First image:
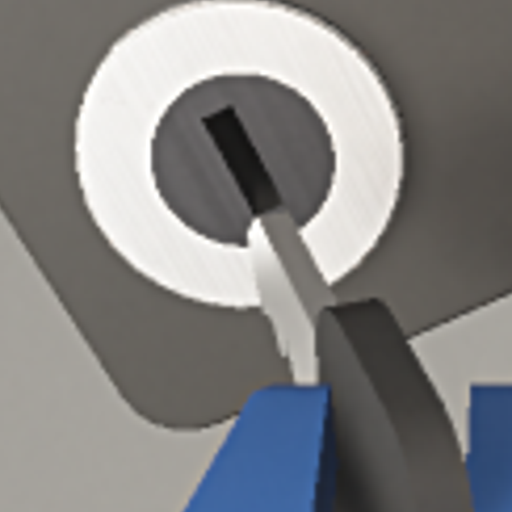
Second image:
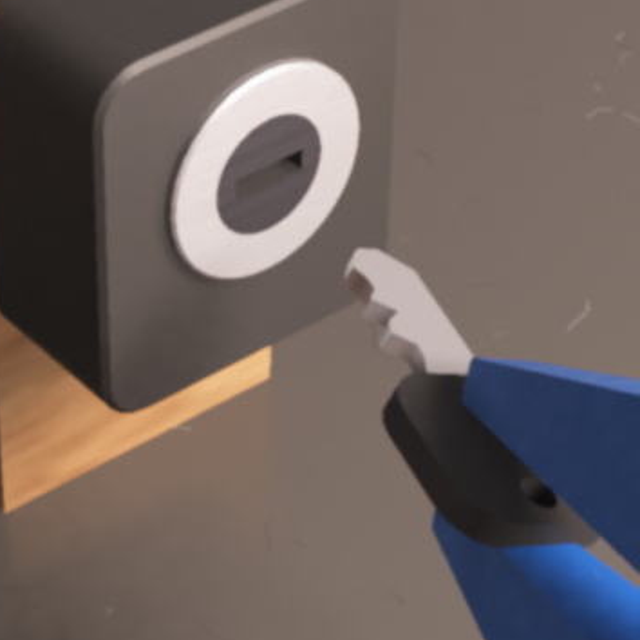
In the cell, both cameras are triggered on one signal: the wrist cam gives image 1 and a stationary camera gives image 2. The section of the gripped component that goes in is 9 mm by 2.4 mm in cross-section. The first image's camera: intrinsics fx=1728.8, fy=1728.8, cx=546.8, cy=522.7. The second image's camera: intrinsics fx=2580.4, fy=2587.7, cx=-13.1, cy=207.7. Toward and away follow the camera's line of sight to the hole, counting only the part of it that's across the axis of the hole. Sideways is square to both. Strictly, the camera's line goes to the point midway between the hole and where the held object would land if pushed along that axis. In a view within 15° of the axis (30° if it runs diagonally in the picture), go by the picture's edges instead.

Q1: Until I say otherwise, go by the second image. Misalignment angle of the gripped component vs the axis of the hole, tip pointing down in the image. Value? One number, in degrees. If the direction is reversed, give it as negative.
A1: -16

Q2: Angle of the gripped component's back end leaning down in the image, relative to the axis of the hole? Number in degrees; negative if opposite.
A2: +16

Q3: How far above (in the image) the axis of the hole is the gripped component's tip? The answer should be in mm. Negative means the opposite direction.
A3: -1.4

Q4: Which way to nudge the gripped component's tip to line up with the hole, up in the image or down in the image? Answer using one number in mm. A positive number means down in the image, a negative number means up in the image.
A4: -1.4

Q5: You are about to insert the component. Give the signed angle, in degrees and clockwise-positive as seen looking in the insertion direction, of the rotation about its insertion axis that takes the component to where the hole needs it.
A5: -23°

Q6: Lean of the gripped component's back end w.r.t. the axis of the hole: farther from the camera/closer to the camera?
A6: closer

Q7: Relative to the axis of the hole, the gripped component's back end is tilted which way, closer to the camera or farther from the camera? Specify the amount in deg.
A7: 3° closer
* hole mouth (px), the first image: [243, 162]
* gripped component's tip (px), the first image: [265, 246]
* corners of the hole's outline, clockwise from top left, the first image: [200, 118], [231, 104], [285, 203], [255, 217]
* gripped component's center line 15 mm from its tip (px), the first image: [323, 361]
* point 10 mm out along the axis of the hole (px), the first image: [244, 208]
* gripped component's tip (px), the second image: [362, 257]
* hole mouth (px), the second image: [269, 174]
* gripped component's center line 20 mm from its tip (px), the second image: [452, 390]
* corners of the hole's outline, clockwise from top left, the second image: [235, 179], [302, 148], [301, 169], [235, 200]
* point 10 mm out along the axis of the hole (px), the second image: [329, 217]
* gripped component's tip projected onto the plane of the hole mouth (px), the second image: [262, 185]
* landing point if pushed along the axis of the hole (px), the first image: [261, 165]

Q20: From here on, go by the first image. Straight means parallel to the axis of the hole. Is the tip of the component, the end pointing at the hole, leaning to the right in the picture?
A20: No

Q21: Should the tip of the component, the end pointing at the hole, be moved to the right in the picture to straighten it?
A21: Yes
